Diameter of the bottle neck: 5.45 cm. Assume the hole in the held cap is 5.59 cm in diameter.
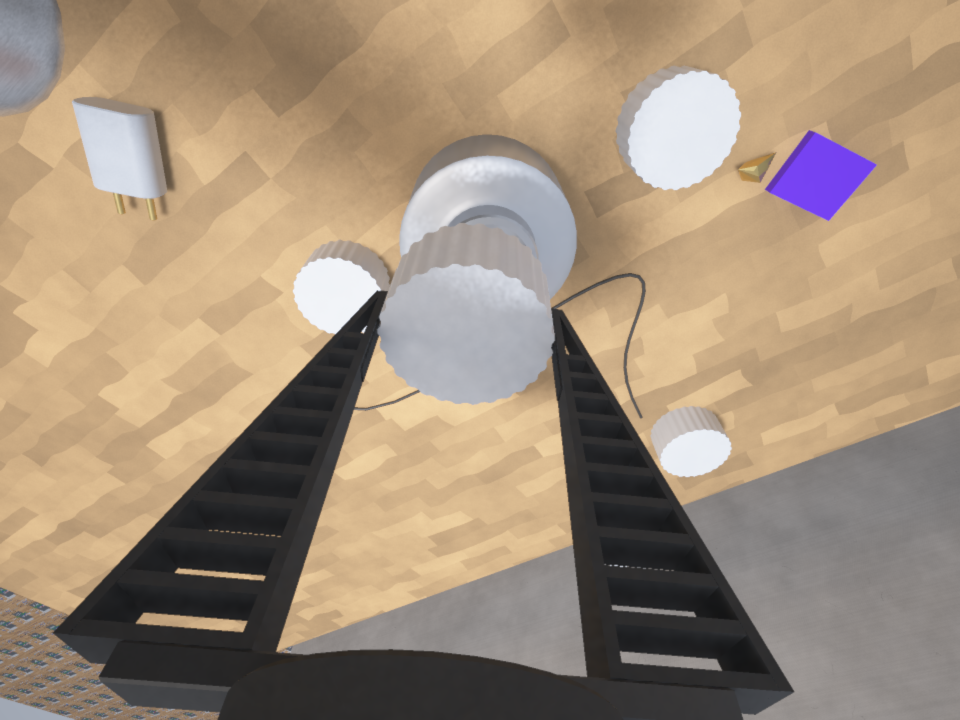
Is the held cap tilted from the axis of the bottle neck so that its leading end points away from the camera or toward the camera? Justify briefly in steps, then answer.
Leading end at (470, 296)
20 mm back along its center line: (467, 326)
If it were straight, that would be at (469, 323)
The difference has a component of 3.0 px away from the camera
At about 2.41 px/mm, that's 3.0 / 2.41 = 1.2 mm
Its rear end leans asin(1.2 / 20) = 3° that way, so its leading end points toward the camera
So: toward

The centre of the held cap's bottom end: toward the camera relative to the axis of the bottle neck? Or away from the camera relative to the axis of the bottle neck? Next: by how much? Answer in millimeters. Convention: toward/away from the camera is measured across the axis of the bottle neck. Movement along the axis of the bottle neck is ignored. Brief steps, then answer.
Leading end at (470, 296), bottle neck at (488, 264)
Gap along the axis ≈ 75.0 mm
Pushed straight on, it lands at (472, 225)
Its miss has a component of 39.3 px toward the camera
Scale that way ≈ 1.8 px/mm
Offset = 39.3 / 1.8 = 21.8 mm
So: toward, 21.8 mm

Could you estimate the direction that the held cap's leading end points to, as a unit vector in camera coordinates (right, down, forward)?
[0.04, -0.64, 0.76]
